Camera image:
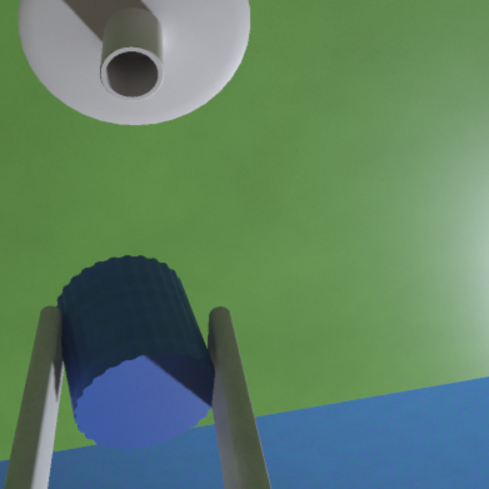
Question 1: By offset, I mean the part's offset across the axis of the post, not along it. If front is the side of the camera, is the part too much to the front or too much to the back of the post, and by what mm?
Too much to the back, 5.7 mm.
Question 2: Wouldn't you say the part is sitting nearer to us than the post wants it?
No
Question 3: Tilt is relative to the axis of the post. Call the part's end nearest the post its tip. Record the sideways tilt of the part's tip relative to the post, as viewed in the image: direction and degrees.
Left, 14°
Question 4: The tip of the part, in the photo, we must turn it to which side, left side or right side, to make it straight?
right
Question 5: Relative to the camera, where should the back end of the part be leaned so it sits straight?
Away from the camera
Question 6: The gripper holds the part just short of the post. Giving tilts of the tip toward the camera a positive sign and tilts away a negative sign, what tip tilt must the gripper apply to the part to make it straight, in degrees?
+2°
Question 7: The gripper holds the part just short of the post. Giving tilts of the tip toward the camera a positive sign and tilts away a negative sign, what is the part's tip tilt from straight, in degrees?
-2°
